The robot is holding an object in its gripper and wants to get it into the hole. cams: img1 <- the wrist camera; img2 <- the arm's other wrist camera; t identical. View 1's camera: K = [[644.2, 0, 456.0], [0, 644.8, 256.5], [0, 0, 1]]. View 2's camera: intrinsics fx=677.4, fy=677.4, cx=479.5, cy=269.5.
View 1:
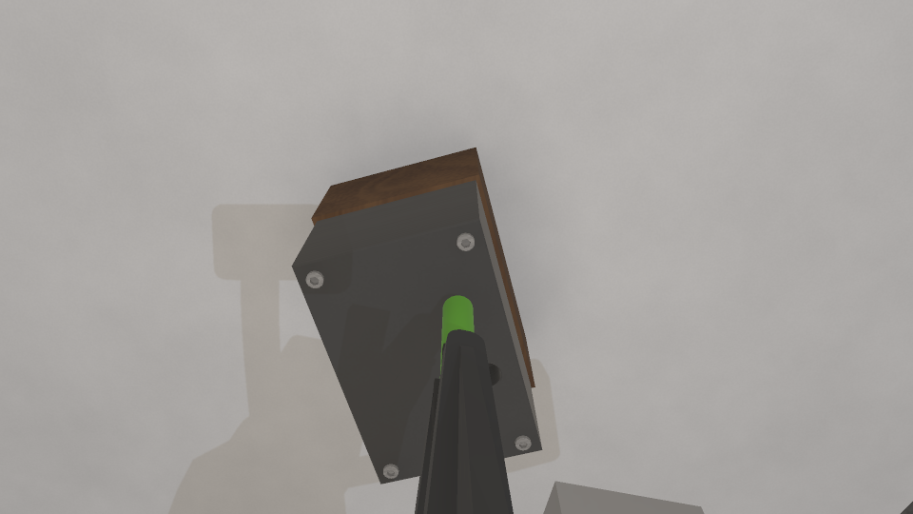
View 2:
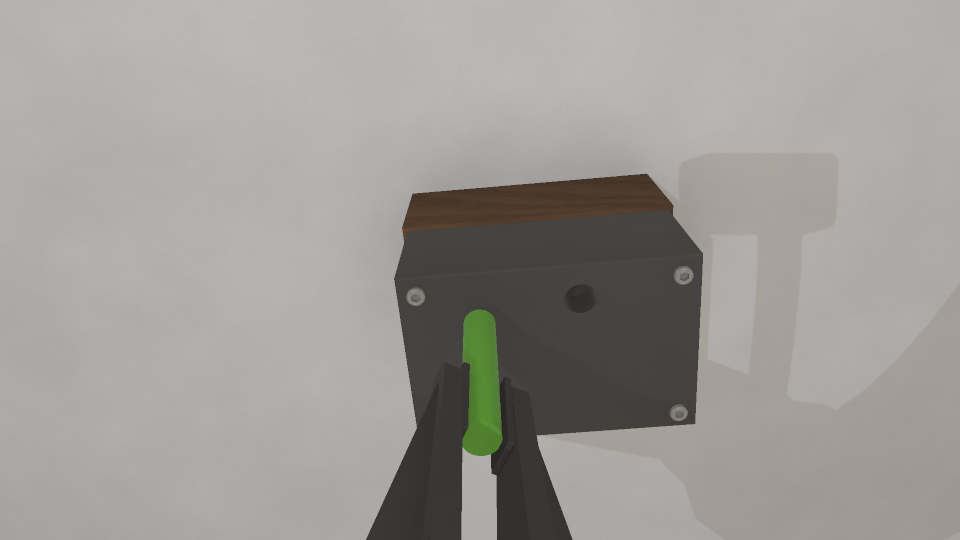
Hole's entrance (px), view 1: [486, 375]
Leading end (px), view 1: [457, 308]
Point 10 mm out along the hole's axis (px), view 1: [488, 394]
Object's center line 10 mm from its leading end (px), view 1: [457, 326]
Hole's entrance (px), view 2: [580, 299]
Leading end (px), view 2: [479, 323]
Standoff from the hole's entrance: 6 mm
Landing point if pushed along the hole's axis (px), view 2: [479, 312]
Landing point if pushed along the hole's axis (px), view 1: [457, 298]
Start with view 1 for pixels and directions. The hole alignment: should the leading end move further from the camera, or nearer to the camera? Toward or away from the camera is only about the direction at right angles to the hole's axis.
Further
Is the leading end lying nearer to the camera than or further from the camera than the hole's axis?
Nearer
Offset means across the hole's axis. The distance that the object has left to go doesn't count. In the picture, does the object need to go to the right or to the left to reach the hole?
It needs to go to the right.
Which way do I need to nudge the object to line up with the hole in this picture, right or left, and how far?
Right, 8 mm
